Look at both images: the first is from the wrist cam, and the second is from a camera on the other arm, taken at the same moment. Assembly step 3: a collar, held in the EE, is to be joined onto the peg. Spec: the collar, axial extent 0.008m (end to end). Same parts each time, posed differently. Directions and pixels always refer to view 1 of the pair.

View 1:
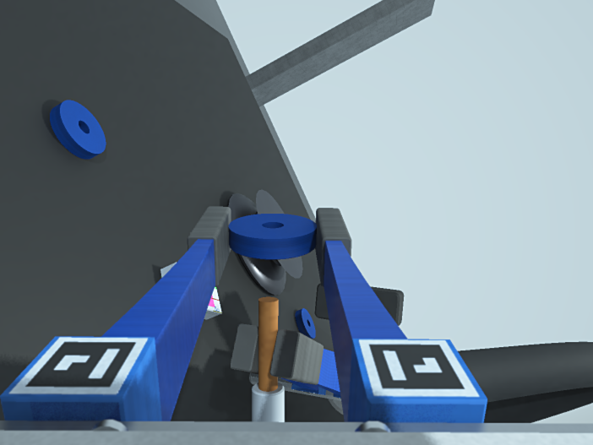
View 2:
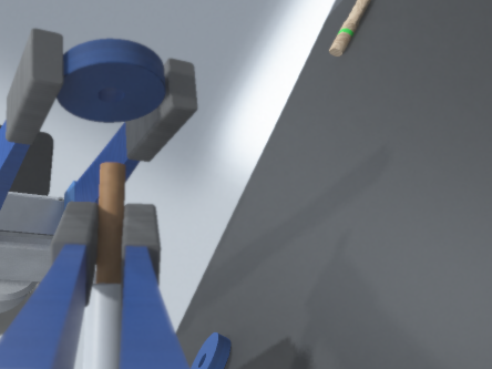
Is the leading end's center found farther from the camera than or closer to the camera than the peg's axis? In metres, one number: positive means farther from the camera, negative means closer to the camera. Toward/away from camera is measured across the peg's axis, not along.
+0.001

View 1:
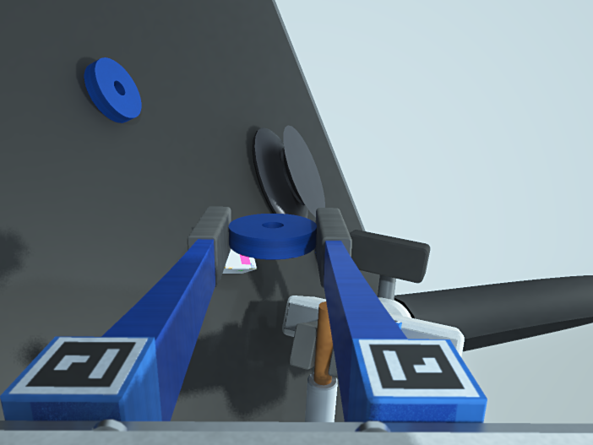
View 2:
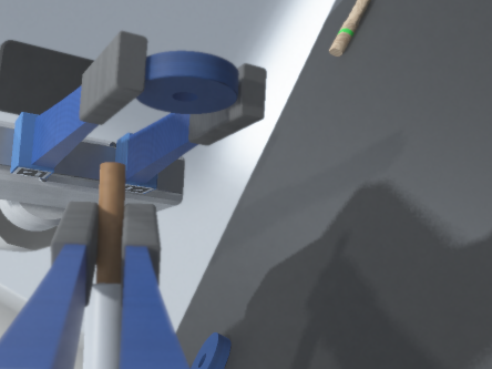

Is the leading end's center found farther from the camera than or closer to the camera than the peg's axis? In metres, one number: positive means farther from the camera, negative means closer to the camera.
0.000

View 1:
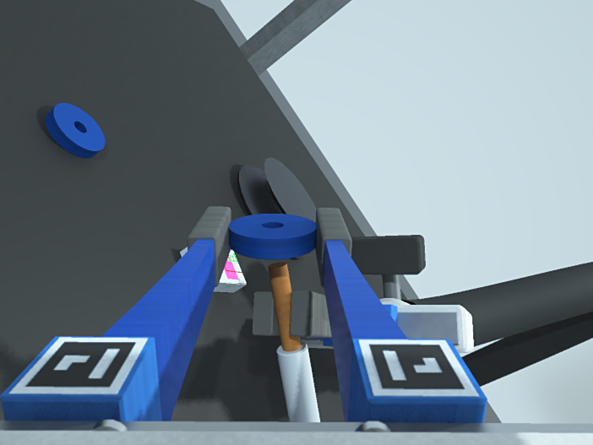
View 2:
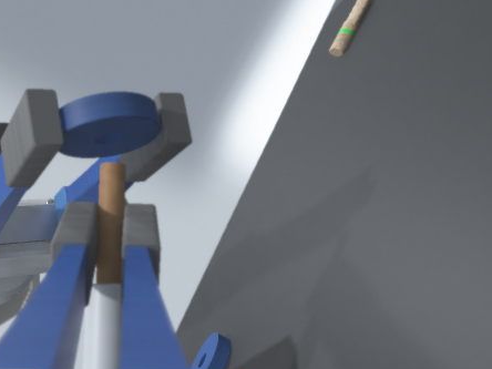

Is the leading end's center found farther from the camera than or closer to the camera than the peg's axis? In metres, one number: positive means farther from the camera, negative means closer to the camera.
-0.005

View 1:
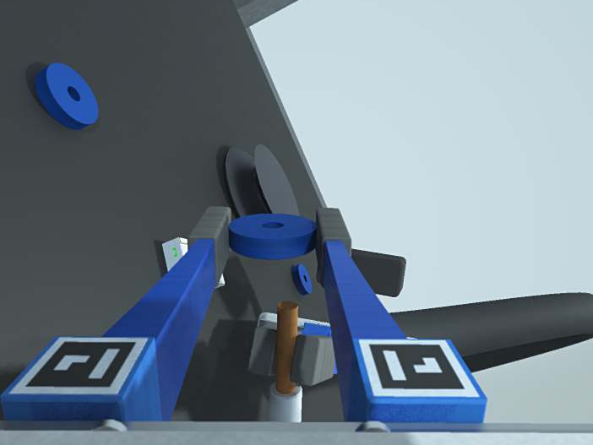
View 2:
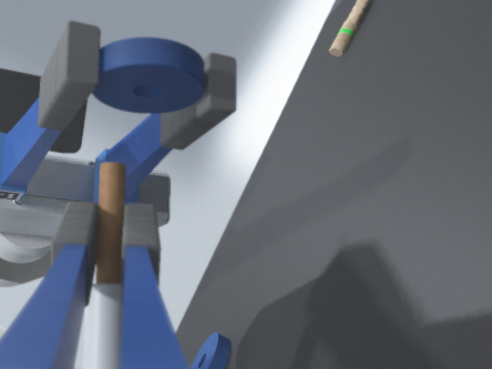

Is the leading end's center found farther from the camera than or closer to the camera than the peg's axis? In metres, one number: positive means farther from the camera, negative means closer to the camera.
+0.011

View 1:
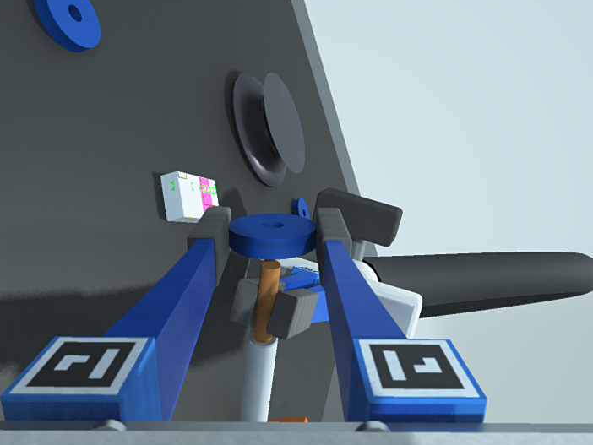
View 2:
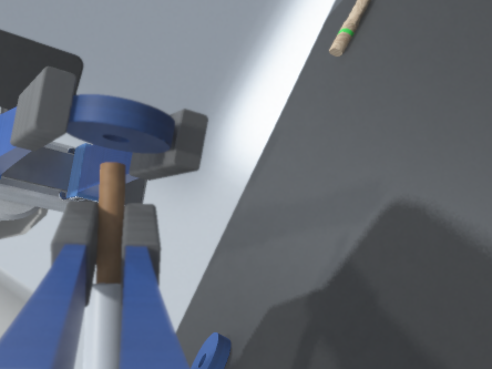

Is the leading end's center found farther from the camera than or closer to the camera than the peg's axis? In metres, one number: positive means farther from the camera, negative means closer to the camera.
+0.001

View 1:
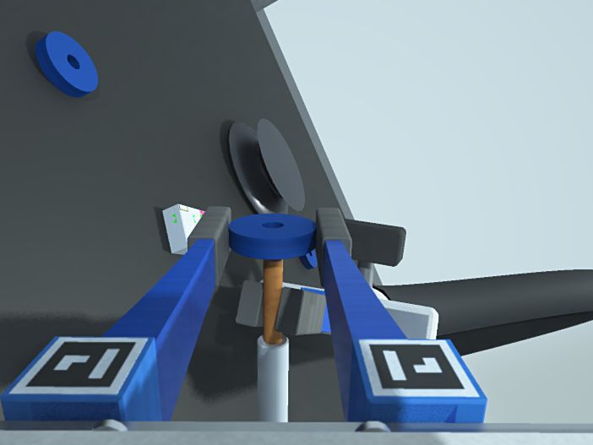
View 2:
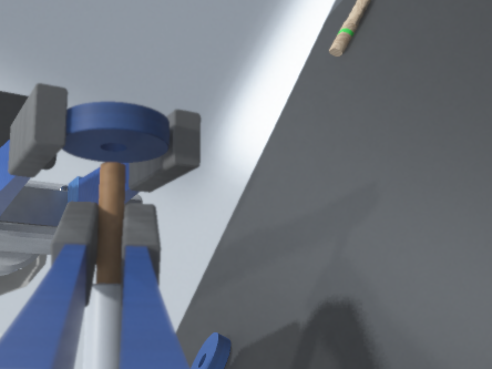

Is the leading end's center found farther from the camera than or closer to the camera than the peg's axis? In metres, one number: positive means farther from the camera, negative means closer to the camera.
0.000
